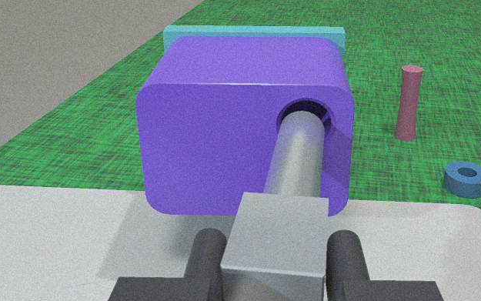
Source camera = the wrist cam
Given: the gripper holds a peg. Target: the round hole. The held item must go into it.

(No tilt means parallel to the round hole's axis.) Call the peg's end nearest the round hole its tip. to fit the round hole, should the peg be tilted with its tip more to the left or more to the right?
left

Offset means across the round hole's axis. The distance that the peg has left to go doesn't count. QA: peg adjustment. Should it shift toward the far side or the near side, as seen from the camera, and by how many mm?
Near side, 1 mm

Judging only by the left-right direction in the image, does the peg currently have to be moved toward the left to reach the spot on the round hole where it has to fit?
No

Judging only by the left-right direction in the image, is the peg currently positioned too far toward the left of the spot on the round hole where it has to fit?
Yes
